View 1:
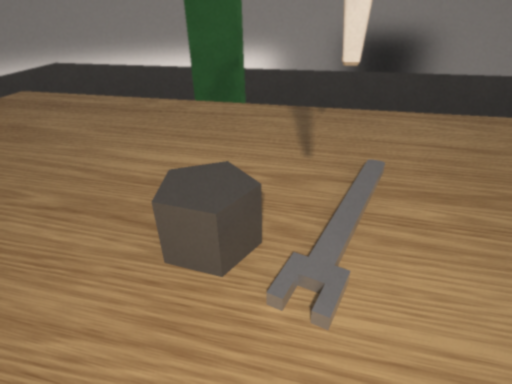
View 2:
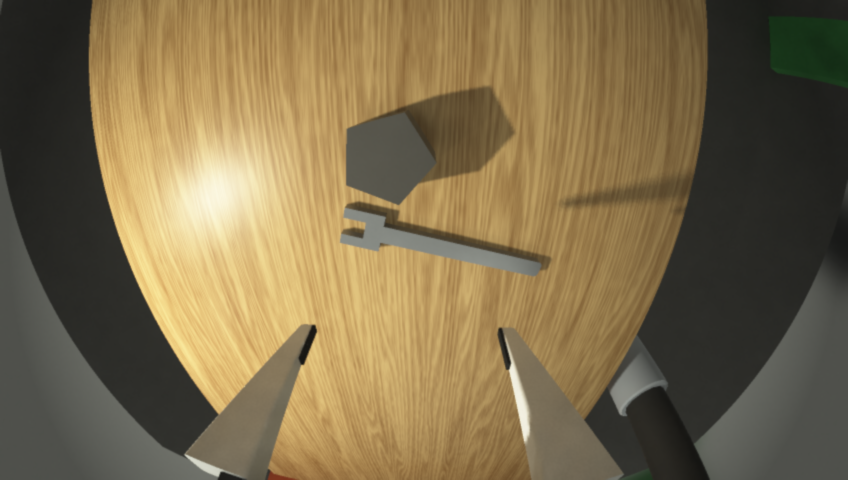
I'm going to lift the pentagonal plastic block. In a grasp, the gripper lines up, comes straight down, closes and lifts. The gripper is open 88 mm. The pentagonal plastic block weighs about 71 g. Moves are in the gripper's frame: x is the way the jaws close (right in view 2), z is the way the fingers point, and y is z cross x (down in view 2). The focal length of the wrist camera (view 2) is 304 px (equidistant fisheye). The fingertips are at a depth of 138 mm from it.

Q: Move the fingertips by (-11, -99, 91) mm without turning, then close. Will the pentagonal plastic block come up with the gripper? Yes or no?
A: No

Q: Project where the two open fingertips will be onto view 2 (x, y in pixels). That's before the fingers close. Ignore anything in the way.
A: (326, 105) and (463, 101)

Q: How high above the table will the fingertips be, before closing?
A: 15 mm

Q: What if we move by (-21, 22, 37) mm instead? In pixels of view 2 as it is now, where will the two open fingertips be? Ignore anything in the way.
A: (310, 311) and (448, 315)

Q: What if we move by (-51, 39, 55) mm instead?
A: (285, 311) and (401, 317)
